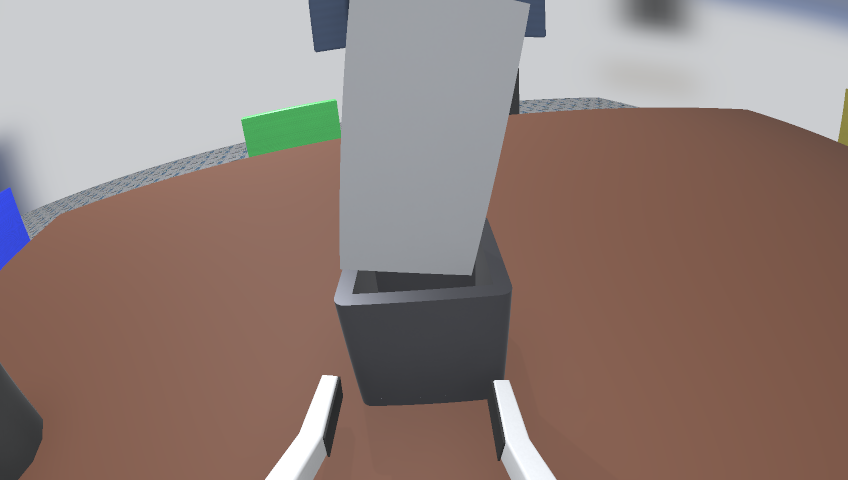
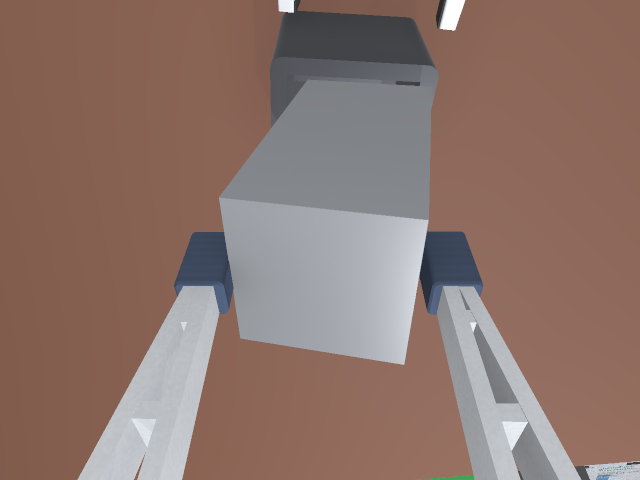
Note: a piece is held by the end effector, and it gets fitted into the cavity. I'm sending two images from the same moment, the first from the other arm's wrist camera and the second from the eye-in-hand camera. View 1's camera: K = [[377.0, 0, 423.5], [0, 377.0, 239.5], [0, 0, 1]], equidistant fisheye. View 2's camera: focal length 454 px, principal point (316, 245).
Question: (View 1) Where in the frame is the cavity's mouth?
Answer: (421, 253)
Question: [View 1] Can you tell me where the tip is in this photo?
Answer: (404, 235)
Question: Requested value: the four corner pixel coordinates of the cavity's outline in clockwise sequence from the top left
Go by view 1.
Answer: (367, 229), (474, 221), (493, 284), (352, 294)
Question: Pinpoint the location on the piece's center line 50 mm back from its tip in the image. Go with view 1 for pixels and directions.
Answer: (420, 102)
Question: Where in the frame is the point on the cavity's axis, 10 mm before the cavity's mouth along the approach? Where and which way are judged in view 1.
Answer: (419, 231)
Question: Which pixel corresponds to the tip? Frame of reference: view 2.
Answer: (364, 141)
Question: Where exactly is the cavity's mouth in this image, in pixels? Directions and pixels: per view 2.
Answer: (347, 138)
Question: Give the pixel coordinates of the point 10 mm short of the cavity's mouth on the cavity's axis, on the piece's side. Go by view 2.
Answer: (348, 151)
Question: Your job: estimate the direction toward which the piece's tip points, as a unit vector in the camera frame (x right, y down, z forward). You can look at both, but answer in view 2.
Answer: [0.21, -0.58, 0.79]
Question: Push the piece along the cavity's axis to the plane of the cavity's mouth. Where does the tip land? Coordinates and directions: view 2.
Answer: (363, 126)
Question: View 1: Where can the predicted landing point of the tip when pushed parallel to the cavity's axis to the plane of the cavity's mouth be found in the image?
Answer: (407, 261)
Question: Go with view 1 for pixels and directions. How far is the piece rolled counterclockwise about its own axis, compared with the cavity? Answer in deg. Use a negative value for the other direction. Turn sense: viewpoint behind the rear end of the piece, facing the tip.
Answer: +4
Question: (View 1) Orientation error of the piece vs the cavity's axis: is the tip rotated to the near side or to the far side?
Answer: far side
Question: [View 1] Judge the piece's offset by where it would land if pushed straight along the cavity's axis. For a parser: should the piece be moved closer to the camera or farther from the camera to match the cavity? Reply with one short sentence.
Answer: It should be moved farther from the camera.
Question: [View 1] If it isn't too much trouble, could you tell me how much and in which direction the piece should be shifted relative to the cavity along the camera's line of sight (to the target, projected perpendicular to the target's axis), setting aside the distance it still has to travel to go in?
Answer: 5.0 mm away from the camera
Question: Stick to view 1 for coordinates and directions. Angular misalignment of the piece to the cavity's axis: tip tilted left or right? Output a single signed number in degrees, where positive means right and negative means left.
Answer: -11
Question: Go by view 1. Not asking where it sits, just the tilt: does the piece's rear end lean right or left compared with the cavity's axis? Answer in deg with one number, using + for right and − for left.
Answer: +11
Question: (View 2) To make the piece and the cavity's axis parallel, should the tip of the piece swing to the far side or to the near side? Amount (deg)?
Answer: near side, 8 degrees
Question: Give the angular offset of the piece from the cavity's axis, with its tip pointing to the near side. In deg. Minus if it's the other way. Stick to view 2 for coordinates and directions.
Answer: -8
